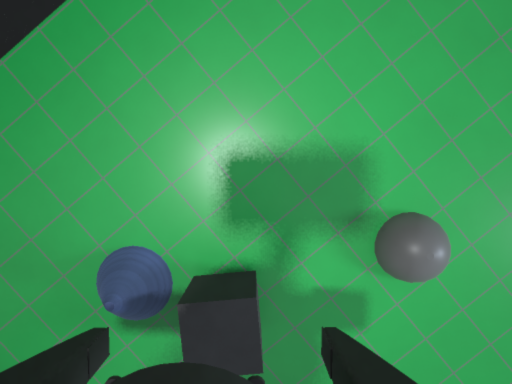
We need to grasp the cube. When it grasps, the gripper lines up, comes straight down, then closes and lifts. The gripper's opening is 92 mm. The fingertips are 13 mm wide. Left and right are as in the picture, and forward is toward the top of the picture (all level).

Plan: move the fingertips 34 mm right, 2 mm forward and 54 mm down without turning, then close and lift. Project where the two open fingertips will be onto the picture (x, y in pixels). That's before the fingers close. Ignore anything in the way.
(208, 287) and (356, 287)

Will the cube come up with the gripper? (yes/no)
no

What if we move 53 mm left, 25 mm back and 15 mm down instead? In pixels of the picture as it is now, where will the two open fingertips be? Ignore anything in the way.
(16, 372) and (204, 371)

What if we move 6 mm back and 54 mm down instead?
(153, 299) and (300, 299)

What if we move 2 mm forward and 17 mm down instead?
(126, 316) and (313, 316)

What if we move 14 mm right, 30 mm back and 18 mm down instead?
(156, 377) and (339, 376)

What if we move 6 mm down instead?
(117, 332) and (318, 332)

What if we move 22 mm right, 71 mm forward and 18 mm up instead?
(139, 177) and (398, 178)
